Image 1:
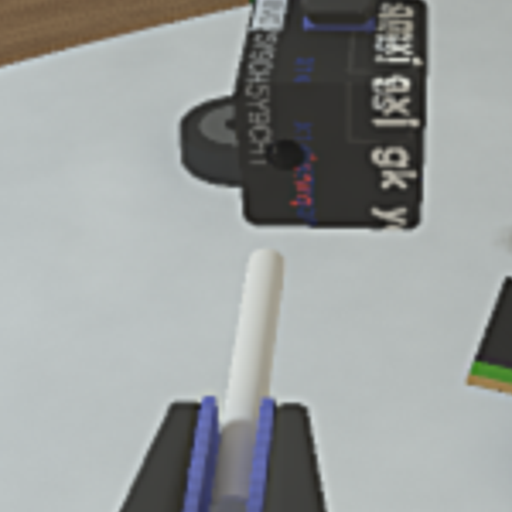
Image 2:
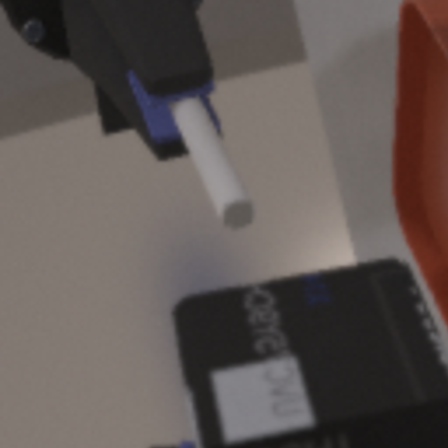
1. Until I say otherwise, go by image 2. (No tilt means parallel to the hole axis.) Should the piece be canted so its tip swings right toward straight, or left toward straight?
Left

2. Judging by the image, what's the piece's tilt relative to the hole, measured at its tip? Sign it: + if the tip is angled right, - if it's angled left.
6°

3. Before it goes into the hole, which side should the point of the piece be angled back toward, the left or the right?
It should be angled back toward the left.

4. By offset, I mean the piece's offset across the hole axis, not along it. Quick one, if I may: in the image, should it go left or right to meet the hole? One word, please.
right
